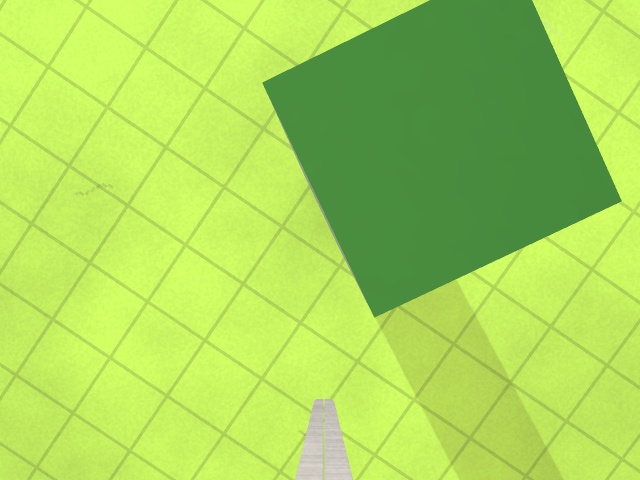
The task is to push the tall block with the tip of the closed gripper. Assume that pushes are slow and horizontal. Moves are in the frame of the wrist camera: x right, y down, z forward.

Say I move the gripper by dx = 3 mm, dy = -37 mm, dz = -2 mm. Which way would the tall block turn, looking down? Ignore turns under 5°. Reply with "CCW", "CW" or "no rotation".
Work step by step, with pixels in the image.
The push goes from [324, 407] to [339, 239].
In the image, it goes mostly up.
The center of mass is at [379, 182]. Projected to the push's height, it's at [366, 191].
The push's line passes left of the center of mass.
Pushing up, left of the center of mass, turns it clockwise.
Answer: CW
